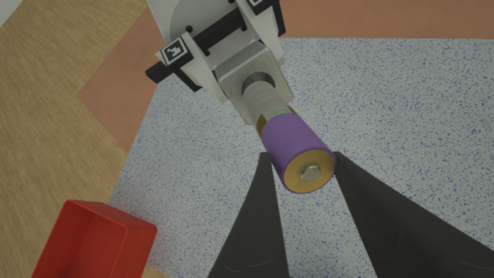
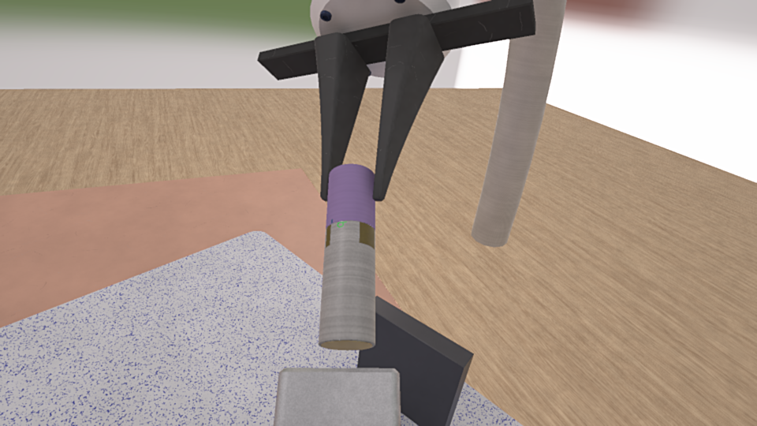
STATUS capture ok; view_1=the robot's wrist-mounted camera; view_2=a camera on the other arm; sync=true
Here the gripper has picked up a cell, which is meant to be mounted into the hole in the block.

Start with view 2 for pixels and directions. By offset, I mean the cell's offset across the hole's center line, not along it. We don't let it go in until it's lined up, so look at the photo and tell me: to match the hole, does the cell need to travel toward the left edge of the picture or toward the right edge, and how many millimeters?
Toward the left edge, 2.3 mm

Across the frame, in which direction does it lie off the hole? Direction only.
right

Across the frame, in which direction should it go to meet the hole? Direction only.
left
